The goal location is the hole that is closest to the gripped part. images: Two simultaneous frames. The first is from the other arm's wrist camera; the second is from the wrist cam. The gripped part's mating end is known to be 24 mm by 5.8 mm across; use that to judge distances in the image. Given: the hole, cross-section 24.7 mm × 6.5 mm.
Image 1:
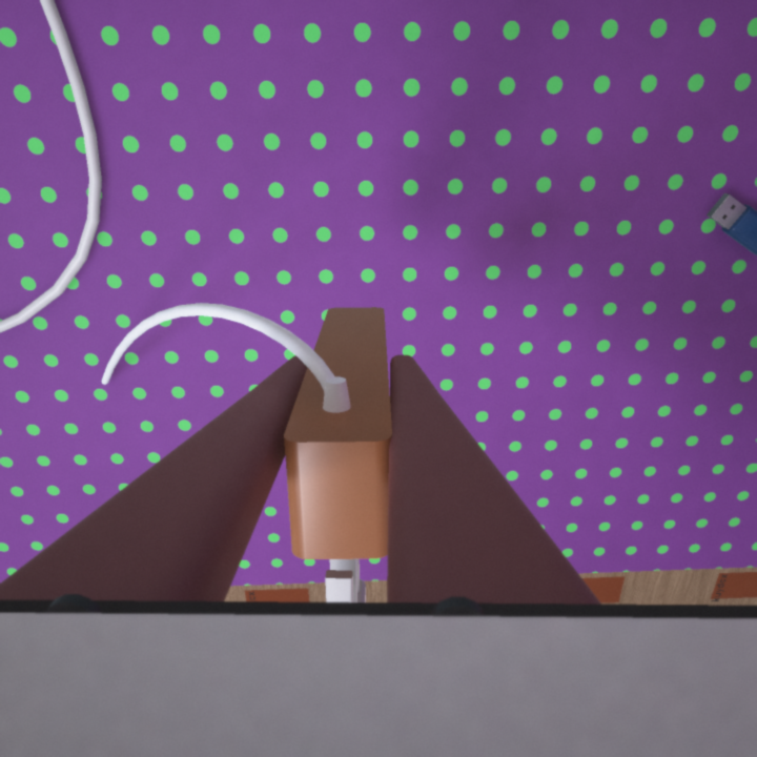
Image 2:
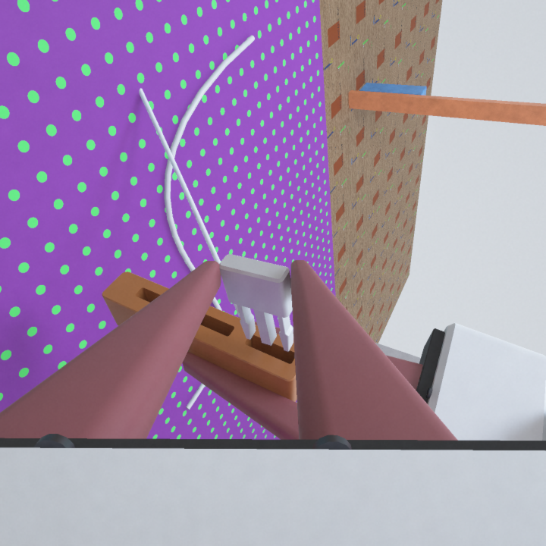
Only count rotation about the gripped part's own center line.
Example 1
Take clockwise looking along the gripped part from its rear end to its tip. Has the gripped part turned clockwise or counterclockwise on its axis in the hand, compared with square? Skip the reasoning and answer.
clockwise
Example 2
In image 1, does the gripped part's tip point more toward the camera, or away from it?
toward
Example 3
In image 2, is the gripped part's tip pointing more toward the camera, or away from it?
away
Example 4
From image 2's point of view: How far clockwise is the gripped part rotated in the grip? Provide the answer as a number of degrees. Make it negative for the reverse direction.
24.9
